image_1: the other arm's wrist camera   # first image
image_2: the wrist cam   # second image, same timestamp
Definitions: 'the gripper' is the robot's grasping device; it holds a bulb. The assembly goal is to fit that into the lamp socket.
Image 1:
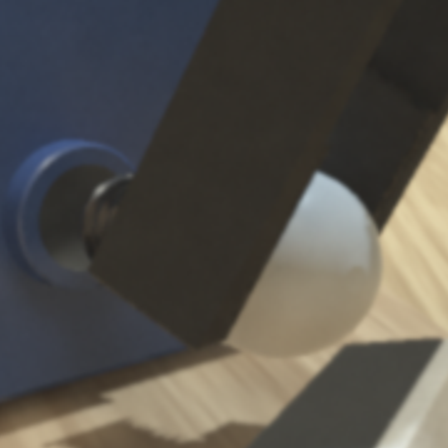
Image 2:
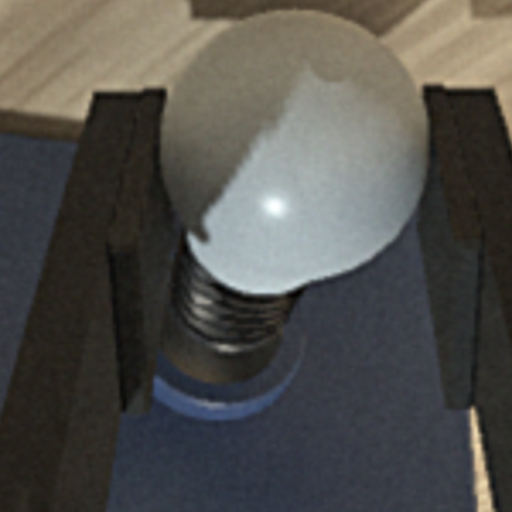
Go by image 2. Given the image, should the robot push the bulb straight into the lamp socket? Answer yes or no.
Yes. It's lined up and straight, so guide it straight in.
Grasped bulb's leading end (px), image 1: [121, 224]
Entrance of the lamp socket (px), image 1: [87, 217]
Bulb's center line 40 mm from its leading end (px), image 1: [347, 277]
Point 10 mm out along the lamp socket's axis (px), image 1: [138, 230]
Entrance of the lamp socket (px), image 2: [217, 323]
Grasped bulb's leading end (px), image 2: [227, 297]
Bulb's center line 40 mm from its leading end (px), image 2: [325, 75]
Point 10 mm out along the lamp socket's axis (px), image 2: [236, 280]
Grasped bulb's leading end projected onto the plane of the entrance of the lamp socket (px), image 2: [215, 324]
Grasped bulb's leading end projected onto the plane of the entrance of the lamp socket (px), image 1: [88, 216]
